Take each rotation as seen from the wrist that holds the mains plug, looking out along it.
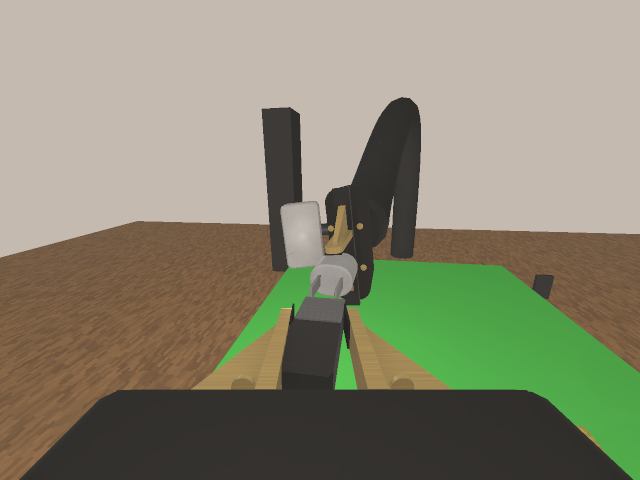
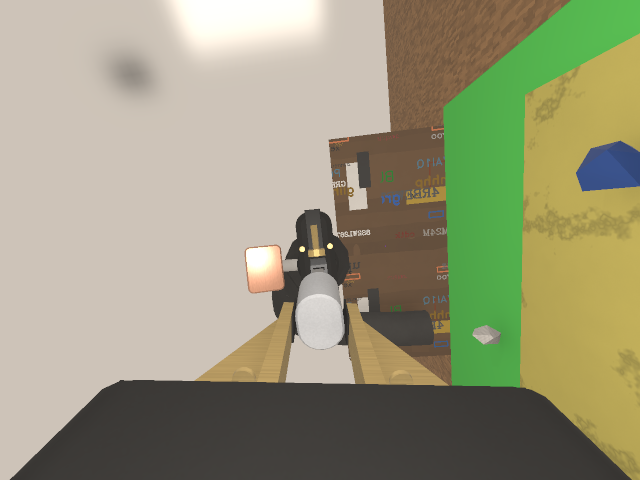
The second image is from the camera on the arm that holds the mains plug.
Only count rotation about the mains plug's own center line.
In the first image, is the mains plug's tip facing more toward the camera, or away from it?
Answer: Toward
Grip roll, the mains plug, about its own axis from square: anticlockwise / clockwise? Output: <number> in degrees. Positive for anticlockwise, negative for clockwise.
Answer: +8
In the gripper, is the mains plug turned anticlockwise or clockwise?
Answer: Anticlockwise
